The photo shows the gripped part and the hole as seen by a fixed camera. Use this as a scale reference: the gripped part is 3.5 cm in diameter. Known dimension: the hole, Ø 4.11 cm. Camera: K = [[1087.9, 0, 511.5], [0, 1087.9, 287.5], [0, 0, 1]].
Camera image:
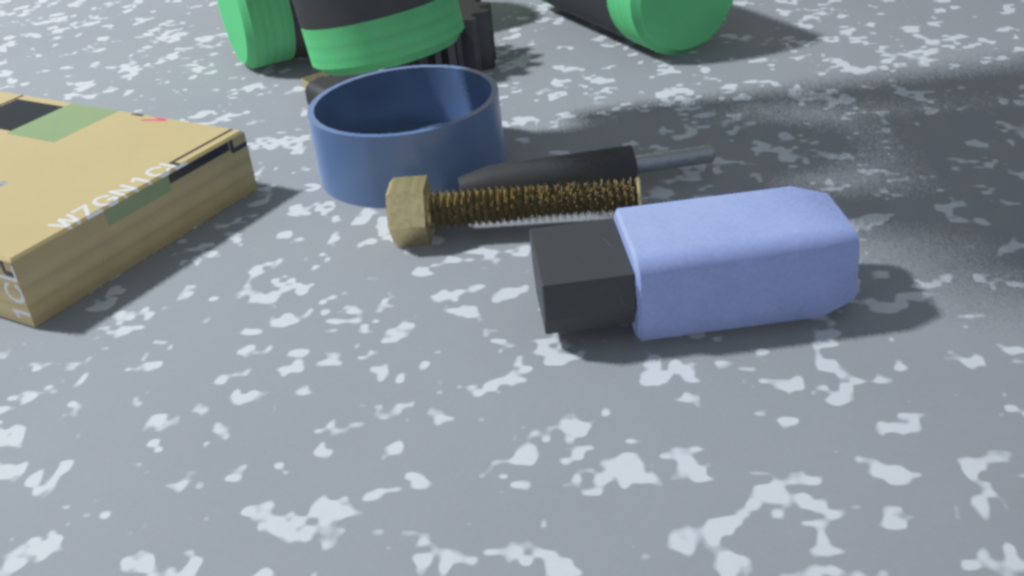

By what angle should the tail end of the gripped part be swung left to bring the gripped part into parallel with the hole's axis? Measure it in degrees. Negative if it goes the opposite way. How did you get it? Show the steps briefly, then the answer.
Lower end at [390, 53]
10 mm back along its center line: [378, 9]
If it were straight, that would be at [383, 9]
The difference has a component of 5.1 px left
At about 4.56 px/mm, that's 5.1 / 4.56 = 1.1 mm
Its tail end leans asin(1.1 / 10) = 6° that way, so its lower end points right
=> -6

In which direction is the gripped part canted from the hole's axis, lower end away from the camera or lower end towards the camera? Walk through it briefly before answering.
Lower end at [390, 53]
10 mm back along its center line: [378, 9]
If it were straight, that would be at [383, 9]
The difference has a component of 1.7 px away from the camera
At about 1.27 px/mm, that's 1.7 / 1.27 = 1.3 mm
Its tail end leans asin(1.3 / 10) = 7° that way, so its lower end points towards the camera
=> towards
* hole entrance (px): [402, 98]
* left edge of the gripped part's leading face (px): [323, 70]
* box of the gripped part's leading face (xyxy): [323, 32, 457, 75]
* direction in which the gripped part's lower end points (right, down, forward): [0.22, 0.89, 0.40]
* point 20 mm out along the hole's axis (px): [389, 12]
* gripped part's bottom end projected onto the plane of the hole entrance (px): [397, 98]
